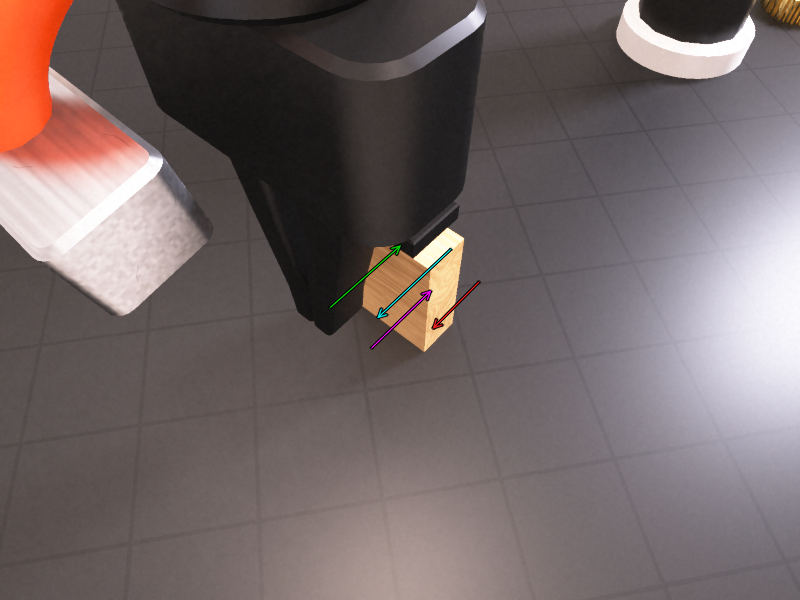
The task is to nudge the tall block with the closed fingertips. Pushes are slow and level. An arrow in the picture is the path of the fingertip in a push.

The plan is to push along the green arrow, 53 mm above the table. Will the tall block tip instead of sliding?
Yes
